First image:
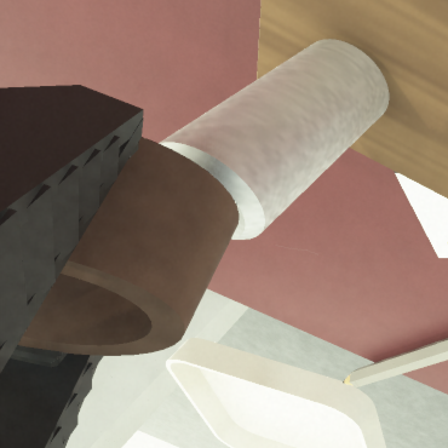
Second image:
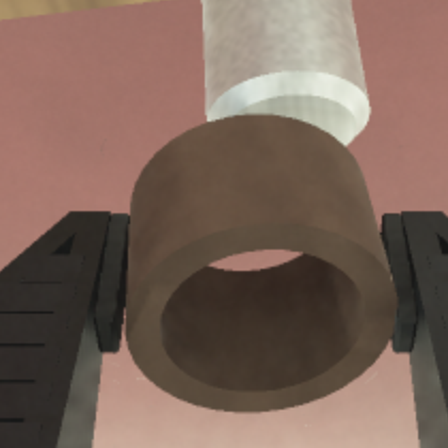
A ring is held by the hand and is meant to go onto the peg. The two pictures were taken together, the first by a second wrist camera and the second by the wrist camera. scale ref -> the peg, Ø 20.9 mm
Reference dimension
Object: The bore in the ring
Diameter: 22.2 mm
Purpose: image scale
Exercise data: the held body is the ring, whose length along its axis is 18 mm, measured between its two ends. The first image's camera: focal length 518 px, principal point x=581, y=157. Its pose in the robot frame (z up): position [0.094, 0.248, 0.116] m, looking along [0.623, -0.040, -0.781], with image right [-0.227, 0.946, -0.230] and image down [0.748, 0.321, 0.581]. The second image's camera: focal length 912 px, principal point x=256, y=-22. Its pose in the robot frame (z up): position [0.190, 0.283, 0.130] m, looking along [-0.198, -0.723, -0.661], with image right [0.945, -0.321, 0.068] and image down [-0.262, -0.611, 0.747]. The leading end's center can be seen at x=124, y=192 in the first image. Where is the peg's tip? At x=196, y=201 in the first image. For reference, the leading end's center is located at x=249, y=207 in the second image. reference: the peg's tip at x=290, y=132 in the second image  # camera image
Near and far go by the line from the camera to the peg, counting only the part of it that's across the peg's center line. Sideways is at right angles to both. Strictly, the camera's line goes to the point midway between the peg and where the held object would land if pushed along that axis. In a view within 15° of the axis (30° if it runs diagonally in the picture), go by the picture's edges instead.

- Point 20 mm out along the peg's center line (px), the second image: x=306, y=286
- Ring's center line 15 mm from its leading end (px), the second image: x=260, y=302
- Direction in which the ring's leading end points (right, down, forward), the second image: [-0.09, -0.49, 0.87]
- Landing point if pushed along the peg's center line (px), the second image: x=246, y=157
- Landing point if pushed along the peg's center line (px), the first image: x=166, y=163
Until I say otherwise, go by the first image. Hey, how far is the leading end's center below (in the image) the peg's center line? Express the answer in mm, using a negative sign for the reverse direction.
-7.2
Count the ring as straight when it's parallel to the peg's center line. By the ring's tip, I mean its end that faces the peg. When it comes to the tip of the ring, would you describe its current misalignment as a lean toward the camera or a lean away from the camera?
Away
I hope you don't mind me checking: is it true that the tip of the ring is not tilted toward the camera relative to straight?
Yes
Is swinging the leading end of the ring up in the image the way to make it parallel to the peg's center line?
No
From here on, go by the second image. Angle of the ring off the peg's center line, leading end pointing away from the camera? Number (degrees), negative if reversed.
19
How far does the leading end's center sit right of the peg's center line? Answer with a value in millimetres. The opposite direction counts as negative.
-5.9
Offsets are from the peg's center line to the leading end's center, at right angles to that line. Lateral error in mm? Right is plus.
-5.9 mm
